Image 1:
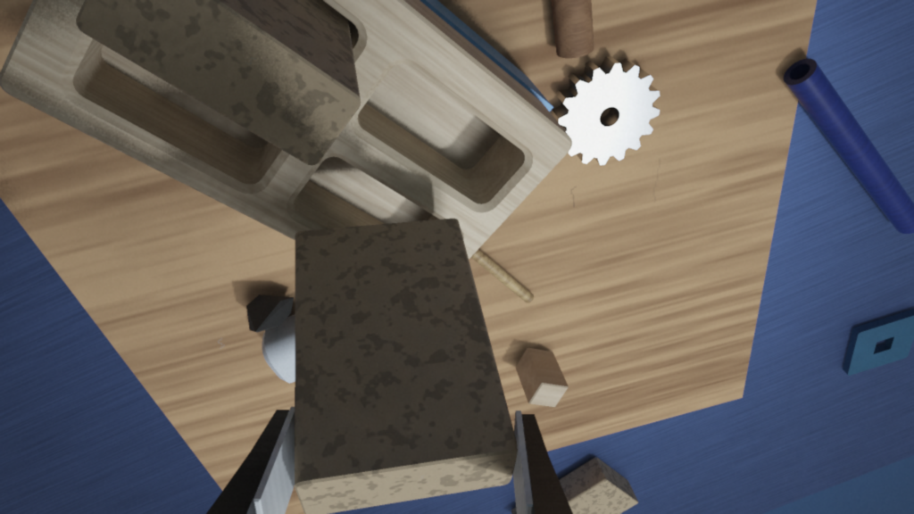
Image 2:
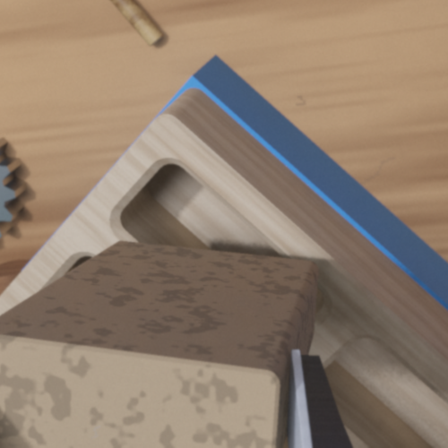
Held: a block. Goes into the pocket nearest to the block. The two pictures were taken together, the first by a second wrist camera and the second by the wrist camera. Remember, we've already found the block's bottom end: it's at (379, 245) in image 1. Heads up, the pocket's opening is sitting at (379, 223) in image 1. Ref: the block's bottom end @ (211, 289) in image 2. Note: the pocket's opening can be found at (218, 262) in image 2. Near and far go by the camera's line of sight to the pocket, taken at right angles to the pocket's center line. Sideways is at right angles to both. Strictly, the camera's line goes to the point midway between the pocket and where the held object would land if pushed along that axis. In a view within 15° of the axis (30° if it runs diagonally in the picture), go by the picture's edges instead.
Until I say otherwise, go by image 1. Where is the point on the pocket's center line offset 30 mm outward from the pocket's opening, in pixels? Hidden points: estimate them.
(388, 282)
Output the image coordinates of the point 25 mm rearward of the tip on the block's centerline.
(388, 312)
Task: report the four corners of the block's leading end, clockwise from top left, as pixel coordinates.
(296, 231), (457, 217), (454, 257), (304, 272)
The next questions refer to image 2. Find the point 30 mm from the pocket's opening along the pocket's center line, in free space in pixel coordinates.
(190, 322)
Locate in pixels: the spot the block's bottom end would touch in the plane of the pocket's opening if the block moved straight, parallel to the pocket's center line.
(223, 266)
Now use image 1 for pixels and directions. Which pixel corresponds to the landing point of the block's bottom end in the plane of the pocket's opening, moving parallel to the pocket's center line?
(376, 222)
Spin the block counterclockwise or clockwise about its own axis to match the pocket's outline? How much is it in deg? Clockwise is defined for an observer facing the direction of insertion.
39° clockwise
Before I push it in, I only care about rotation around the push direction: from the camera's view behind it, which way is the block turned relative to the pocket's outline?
Counterclockwise
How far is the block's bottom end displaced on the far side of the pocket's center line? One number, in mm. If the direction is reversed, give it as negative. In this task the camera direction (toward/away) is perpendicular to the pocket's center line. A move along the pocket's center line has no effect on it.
-0.8
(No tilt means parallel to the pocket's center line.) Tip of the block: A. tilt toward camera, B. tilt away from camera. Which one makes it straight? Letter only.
B
